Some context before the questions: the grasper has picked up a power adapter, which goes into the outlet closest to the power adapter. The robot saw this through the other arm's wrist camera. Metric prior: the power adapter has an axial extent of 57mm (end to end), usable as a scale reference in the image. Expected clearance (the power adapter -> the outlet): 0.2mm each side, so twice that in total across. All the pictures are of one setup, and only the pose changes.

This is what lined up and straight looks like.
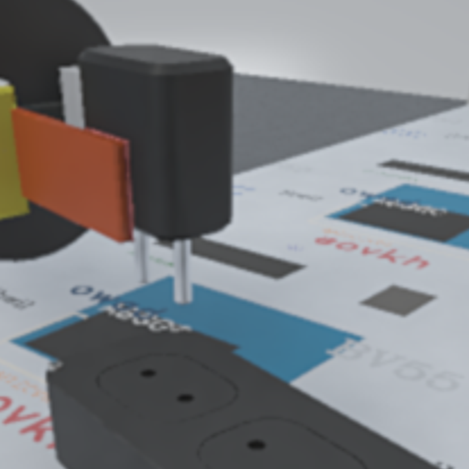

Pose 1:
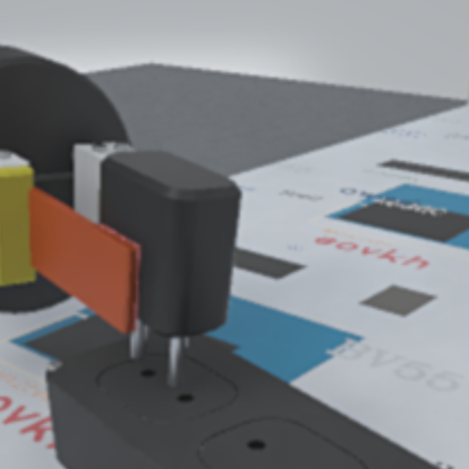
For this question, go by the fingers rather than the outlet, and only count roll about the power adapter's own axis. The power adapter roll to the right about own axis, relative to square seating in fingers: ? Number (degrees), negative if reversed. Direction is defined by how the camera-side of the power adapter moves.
0
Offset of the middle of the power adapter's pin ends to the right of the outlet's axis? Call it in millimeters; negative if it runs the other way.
-3
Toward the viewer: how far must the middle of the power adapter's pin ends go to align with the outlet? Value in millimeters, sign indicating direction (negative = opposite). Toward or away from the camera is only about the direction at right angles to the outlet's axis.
5
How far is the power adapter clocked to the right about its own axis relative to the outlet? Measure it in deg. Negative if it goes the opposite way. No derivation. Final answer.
0
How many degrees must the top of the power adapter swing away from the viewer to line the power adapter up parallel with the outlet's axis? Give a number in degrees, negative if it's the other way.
1

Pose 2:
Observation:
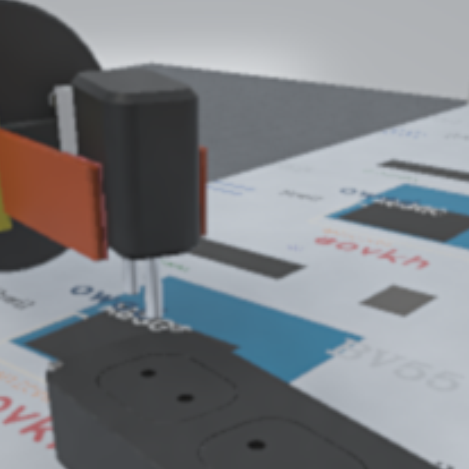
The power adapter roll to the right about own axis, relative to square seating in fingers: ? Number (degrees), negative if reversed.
-14
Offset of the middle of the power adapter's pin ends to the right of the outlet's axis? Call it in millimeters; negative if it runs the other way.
-5
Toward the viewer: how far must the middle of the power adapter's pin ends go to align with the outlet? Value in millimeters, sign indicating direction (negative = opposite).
7
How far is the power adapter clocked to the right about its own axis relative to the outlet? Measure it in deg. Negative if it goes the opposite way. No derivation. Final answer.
-14
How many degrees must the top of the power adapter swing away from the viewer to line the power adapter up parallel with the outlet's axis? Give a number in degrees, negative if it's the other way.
0

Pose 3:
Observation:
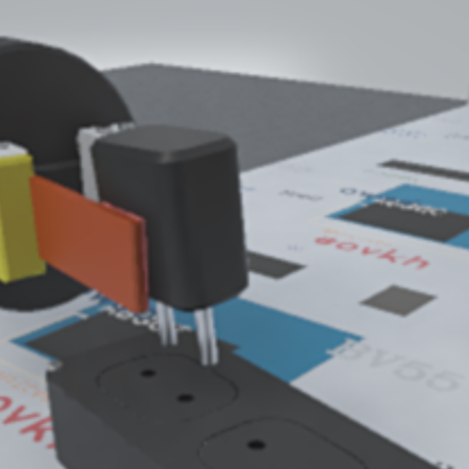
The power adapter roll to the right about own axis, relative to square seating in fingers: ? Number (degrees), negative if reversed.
0
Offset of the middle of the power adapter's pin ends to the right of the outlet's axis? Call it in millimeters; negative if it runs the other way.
7
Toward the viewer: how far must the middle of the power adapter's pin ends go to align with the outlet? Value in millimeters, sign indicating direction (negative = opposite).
-2
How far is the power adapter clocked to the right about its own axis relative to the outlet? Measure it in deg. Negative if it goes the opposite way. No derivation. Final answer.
0
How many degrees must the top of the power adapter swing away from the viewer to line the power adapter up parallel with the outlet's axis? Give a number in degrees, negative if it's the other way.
-1

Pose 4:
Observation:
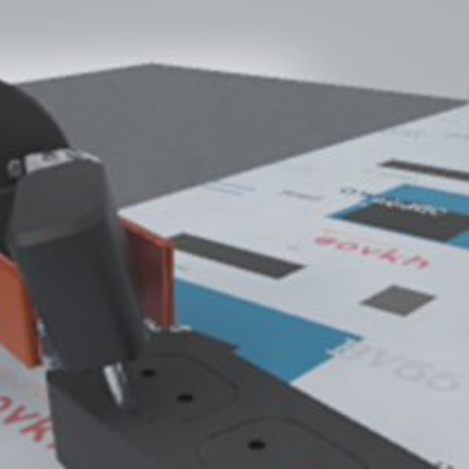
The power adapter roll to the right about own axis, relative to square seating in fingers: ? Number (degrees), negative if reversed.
-31
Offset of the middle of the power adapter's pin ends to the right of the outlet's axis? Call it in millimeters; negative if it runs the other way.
-11
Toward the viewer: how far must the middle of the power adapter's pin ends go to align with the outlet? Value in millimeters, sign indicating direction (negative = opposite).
-6
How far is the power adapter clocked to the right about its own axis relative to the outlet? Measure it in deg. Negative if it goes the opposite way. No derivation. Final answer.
-31
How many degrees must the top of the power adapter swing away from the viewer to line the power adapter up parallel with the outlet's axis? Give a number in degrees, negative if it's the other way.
8

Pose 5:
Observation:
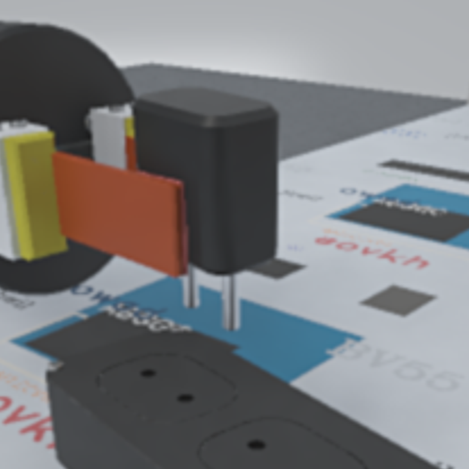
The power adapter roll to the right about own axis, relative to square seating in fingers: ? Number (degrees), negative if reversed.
-6
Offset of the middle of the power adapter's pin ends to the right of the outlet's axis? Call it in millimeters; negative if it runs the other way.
13
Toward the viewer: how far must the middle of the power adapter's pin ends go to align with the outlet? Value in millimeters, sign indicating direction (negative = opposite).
8
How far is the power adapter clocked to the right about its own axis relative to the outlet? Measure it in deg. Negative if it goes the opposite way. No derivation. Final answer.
-1
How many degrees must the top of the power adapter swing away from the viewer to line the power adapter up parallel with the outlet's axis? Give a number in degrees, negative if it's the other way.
1

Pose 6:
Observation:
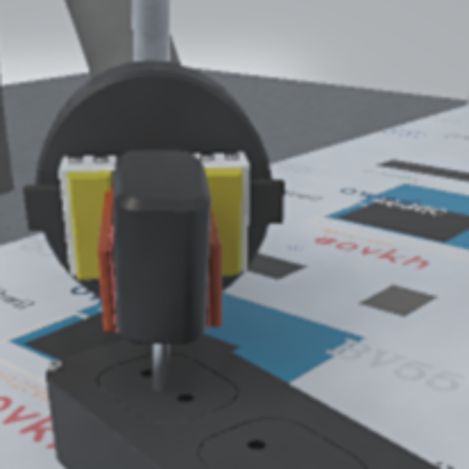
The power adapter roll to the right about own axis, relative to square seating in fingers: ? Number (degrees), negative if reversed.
0
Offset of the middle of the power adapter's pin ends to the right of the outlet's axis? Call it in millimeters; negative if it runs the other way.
-2
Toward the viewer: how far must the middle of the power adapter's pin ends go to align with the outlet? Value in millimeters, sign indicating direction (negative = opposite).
5
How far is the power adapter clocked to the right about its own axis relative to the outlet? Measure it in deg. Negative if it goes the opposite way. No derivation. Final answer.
-33
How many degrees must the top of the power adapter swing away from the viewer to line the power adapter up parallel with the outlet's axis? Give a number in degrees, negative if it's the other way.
5

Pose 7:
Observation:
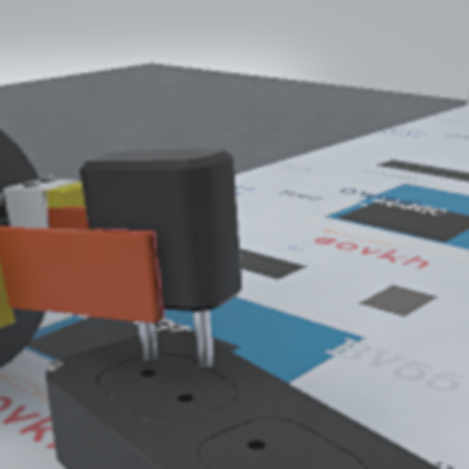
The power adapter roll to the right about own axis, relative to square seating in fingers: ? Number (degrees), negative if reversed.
2
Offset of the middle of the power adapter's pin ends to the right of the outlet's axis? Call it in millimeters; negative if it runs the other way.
3
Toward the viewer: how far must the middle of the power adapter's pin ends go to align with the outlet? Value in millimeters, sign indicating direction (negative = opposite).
6
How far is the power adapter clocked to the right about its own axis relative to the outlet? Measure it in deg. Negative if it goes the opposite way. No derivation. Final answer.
24
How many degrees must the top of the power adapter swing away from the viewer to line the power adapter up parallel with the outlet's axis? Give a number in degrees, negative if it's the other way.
-6
